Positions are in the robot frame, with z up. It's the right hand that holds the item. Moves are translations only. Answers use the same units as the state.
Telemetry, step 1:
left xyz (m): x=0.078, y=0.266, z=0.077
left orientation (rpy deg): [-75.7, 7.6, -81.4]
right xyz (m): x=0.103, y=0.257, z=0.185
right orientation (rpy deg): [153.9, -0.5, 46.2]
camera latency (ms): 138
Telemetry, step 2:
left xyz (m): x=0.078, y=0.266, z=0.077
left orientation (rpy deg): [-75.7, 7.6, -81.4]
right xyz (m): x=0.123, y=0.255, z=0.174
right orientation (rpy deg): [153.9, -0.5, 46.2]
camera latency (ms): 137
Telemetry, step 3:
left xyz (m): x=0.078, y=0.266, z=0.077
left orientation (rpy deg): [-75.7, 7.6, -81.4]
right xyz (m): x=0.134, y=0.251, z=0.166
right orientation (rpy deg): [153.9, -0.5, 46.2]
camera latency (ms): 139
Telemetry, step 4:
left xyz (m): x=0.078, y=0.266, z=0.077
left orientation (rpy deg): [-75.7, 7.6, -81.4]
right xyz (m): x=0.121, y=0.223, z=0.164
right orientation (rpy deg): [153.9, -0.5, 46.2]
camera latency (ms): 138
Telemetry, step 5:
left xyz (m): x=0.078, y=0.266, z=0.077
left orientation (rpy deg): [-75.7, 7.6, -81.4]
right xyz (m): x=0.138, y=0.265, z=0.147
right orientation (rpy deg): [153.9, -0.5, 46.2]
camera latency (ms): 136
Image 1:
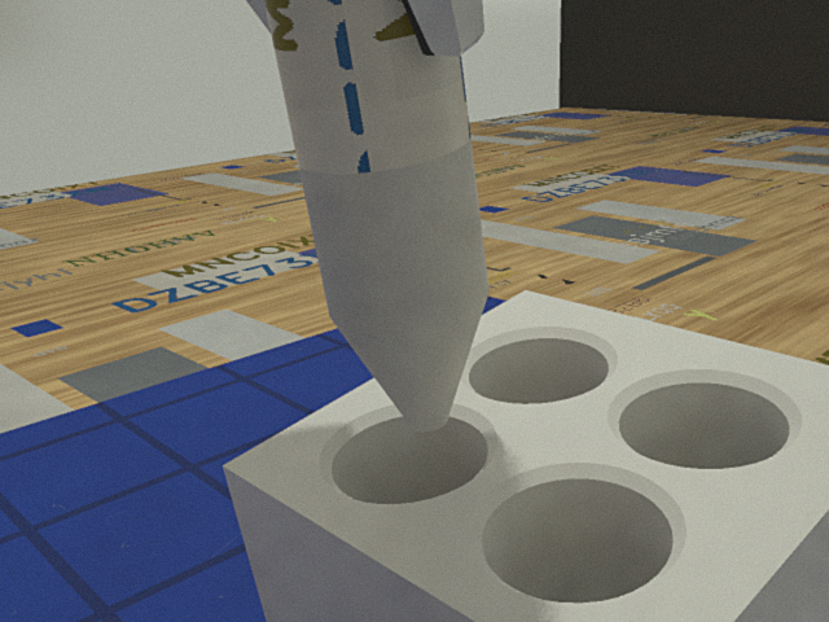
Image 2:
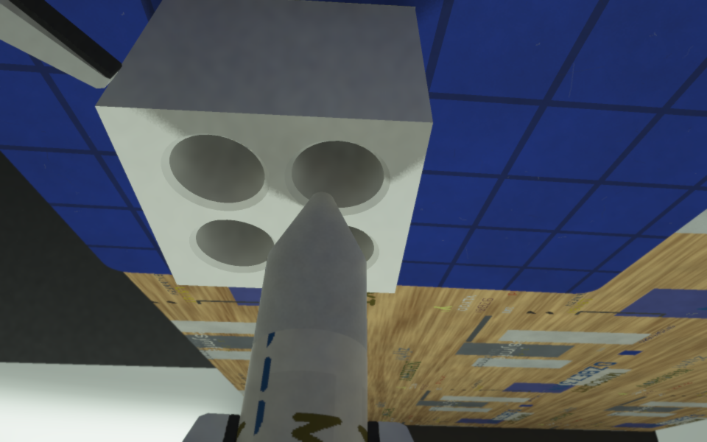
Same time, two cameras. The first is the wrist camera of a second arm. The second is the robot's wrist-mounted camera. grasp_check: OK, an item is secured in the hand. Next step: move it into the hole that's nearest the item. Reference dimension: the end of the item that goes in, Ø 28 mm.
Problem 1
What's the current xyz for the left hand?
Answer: x=0.078, y=0.266, z=0.077

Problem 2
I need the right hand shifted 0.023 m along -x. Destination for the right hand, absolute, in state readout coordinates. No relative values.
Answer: x=0.115, y=0.265, z=0.147
